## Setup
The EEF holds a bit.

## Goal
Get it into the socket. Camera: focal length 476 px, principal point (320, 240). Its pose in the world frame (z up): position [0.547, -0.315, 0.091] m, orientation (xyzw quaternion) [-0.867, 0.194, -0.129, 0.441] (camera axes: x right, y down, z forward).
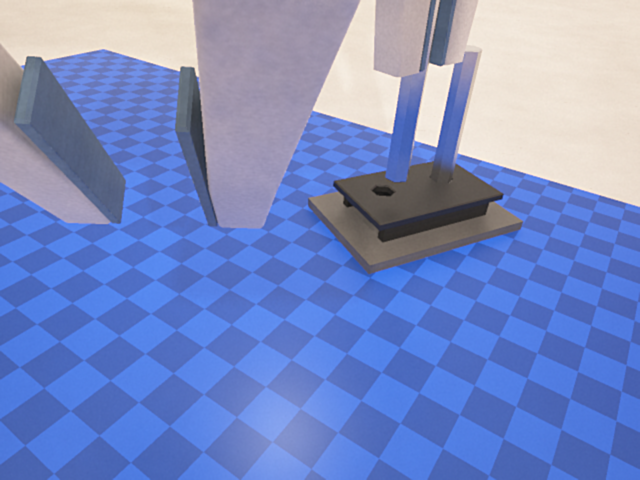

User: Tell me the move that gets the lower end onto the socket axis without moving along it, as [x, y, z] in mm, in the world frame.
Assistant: [0.2, 6.2, 0.0]
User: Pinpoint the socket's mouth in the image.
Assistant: (383, 190)
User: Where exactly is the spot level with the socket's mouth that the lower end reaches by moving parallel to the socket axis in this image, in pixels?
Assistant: (393, 199)
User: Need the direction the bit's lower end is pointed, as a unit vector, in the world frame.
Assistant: [-0.01, 0.00, -1.00]
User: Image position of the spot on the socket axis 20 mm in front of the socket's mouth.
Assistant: (391, 134)
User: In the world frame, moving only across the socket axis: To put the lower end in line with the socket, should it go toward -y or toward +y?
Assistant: +y
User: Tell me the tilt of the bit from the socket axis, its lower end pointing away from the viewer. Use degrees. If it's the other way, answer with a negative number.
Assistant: 0
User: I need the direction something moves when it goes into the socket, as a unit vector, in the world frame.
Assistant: [0.00, 0.00, -1.00]
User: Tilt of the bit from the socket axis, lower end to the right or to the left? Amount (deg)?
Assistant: 0°
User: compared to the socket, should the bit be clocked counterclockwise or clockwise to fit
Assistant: clockwise
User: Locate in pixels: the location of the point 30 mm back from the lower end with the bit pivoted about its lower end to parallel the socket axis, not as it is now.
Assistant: (411, 83)
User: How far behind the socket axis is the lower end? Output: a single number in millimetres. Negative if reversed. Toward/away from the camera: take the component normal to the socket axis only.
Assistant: -5.1
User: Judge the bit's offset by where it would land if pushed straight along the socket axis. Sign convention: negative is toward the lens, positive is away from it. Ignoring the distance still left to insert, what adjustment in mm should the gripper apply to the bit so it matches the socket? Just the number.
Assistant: 5.1
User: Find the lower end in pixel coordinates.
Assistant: (396, 178)
